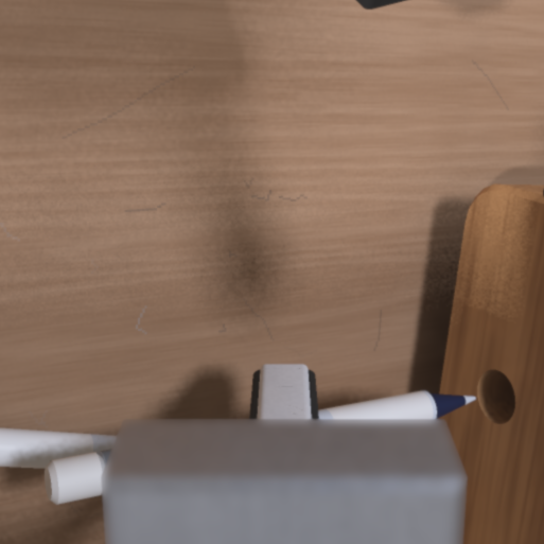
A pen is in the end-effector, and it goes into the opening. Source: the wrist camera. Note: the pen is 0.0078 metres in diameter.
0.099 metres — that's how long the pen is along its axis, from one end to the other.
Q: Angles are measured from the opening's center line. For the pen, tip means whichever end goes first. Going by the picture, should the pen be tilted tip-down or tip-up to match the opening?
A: tip-down
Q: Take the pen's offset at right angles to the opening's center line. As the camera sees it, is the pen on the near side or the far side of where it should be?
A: the far side
